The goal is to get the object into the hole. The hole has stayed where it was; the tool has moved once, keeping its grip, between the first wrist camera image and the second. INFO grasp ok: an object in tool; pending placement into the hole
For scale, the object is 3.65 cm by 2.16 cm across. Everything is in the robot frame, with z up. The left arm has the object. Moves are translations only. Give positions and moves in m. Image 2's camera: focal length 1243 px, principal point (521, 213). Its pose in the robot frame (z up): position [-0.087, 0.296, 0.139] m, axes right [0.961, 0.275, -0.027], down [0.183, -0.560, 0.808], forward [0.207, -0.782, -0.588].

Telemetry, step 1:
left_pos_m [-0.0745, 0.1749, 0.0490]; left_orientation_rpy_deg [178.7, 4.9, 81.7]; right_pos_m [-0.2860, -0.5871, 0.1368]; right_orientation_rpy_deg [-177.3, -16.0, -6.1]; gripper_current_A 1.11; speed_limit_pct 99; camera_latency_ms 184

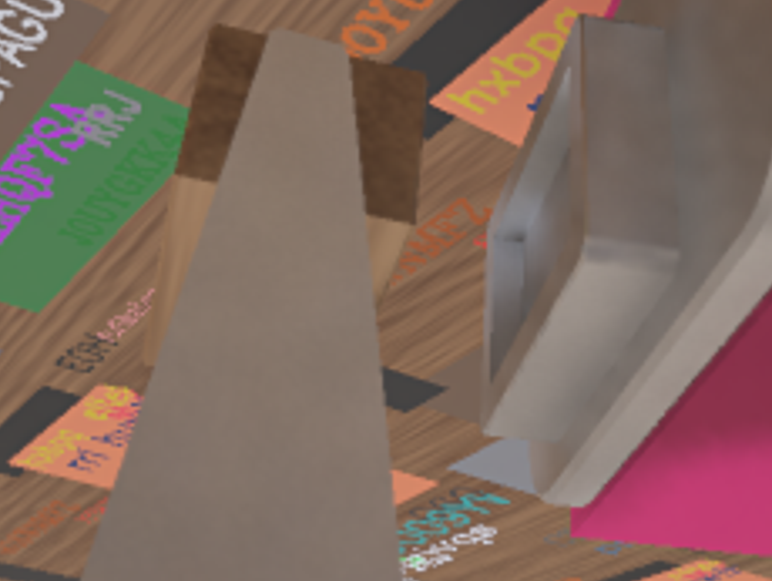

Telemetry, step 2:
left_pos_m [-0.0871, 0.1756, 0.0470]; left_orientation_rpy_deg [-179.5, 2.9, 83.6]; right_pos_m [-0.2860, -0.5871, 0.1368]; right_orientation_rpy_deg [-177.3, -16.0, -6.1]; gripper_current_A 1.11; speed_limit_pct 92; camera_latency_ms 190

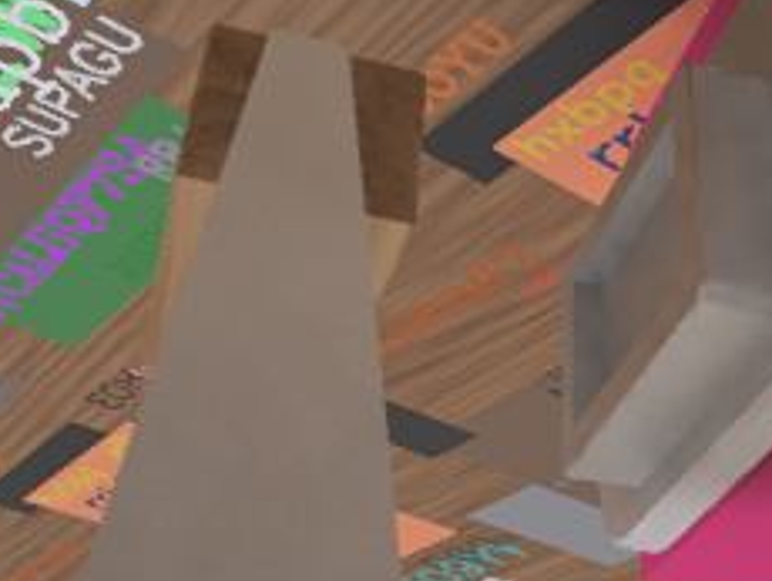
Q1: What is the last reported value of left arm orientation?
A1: [-179.5, 2.9, 83.6]
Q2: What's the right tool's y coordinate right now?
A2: -0.5871
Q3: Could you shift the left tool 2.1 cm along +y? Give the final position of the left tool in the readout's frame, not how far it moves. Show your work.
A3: Now at [-0.0871, 0.1756, 0.0470]
Move by [0.0000, 0.0210, 0.0000]
x: -0.0871 + 0.0000 = -0.0871
y: 0.1756 + 0.0210 = 0.1966
z: 0.0470 + 0.0000 = 0.0470
Answer: [-0.0871, 0.1966, 0.0470]
